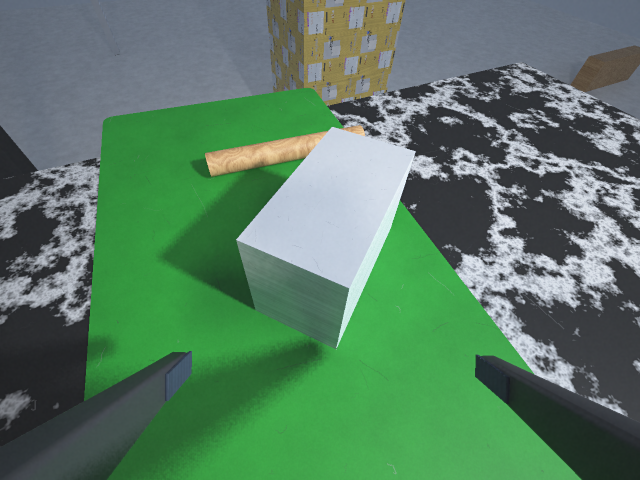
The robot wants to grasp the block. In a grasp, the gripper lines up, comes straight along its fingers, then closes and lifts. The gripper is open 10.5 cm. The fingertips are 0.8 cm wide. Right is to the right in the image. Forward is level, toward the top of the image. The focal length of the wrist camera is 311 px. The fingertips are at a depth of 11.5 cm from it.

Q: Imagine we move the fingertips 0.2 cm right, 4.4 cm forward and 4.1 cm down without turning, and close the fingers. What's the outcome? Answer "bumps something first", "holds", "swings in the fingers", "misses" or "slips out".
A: slips out

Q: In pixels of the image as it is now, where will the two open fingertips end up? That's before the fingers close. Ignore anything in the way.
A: [237, 304] and [424, 307]

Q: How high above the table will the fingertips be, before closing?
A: 2.9 cm
